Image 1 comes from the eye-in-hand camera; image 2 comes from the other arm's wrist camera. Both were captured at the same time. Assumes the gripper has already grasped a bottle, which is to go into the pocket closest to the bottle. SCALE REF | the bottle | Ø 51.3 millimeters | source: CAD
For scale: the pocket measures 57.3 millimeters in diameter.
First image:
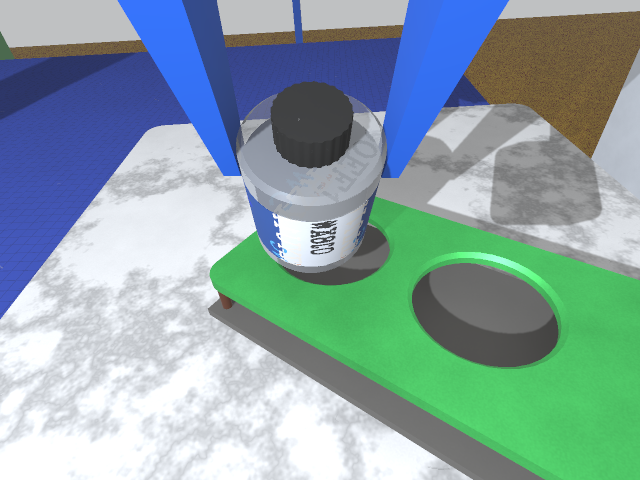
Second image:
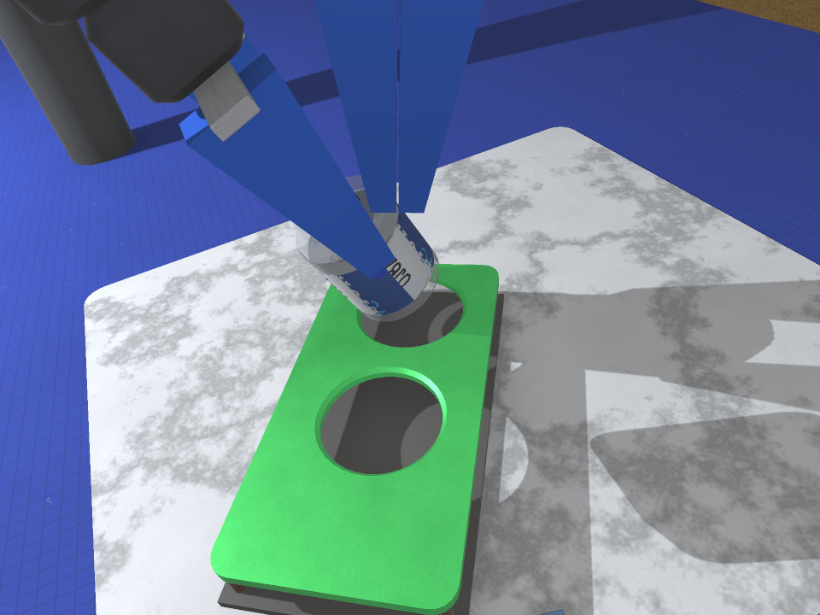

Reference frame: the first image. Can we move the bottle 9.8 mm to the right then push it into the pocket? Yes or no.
No. Tilt the bottle's rear end 3° to the left and 24° further from the camera, pivoting on its leading end. Then make that move, and guide it straight in.
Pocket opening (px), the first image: [332, 240]
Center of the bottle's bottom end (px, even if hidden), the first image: [311, 224]
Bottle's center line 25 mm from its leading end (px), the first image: [311, 195]
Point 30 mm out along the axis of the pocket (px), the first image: [330, 189]
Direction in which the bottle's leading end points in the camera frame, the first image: [-0.02, 0.44, 0.90]
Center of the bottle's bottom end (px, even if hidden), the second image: [398, 282]
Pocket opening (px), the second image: [411, 307]
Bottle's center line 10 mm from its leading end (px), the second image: [389, 272]
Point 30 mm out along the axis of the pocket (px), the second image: [403, 264]
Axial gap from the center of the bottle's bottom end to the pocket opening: 12.0 mm
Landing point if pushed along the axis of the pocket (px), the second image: [401, 298]
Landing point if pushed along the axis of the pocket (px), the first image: [312, 243]
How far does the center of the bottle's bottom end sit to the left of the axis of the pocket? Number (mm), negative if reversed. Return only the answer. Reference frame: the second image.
4.4
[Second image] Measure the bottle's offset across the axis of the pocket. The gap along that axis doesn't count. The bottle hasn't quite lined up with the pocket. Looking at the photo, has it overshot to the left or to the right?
It has overshot to the left.
